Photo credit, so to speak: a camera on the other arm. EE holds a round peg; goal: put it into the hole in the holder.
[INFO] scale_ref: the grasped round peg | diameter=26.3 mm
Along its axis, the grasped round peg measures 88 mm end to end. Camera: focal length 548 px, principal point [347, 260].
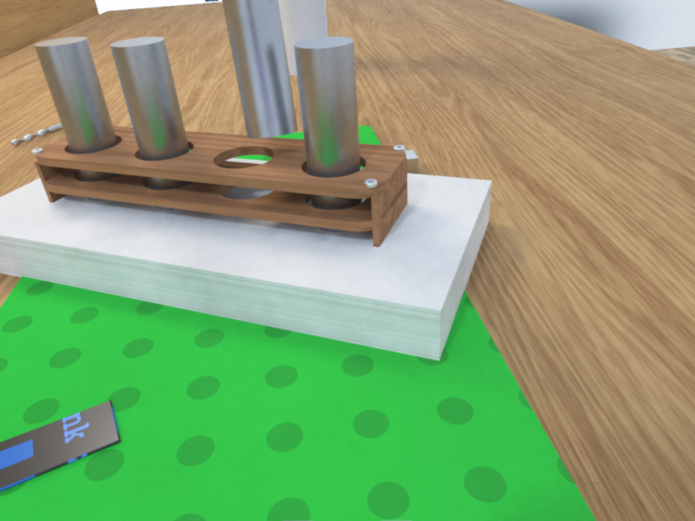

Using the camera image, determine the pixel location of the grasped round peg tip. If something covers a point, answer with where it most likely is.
[272, 133]
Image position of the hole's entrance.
[244, 156]
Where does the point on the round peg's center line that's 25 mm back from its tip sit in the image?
[264, 82]
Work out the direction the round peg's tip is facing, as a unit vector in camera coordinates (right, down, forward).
[0.12, 0.92, 0.37]
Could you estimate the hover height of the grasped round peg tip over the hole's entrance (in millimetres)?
11.0
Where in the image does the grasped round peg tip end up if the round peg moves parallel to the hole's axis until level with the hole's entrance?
[275, 153]
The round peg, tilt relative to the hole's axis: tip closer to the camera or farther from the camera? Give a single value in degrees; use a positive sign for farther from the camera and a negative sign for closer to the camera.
-10
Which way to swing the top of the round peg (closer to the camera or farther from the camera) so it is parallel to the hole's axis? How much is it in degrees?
10° closer
